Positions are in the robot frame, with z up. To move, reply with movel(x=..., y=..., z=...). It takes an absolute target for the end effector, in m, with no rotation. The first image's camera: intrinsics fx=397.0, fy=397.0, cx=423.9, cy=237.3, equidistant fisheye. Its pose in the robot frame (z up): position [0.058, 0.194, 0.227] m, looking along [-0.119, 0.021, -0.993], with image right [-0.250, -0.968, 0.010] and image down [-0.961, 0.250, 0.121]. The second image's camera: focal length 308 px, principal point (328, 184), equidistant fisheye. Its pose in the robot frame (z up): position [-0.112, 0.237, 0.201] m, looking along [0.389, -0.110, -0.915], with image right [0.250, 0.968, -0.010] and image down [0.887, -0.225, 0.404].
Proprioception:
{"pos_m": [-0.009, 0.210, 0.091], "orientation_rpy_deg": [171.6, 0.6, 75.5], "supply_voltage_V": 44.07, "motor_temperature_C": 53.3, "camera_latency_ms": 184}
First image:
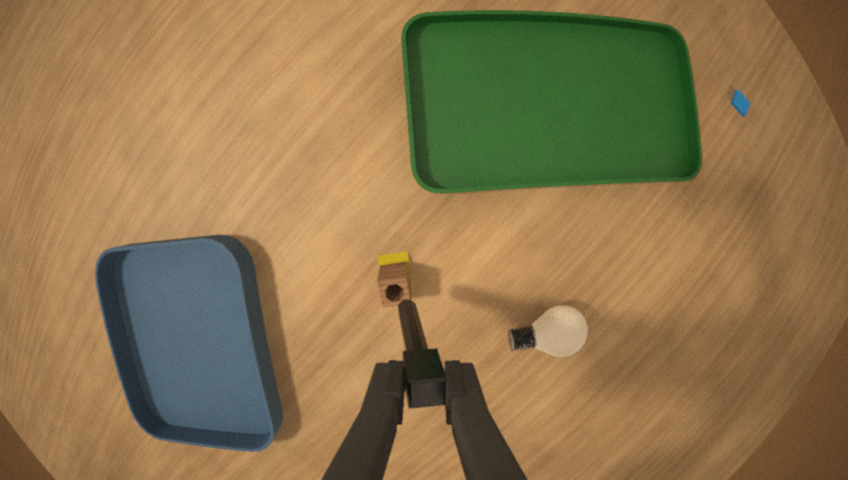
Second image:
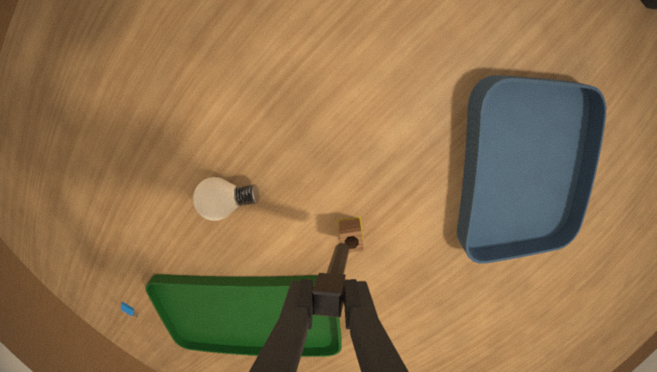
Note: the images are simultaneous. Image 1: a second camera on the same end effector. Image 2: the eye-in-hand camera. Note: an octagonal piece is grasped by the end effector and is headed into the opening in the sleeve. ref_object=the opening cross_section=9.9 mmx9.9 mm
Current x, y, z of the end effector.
[-0.009, 0.210, 0.091]
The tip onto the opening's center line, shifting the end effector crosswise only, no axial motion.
movel(x=-0.006, y=0.216, z=0.091)
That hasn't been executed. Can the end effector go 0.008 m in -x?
movel(x=-0.017, y=0.210, z=0.091)
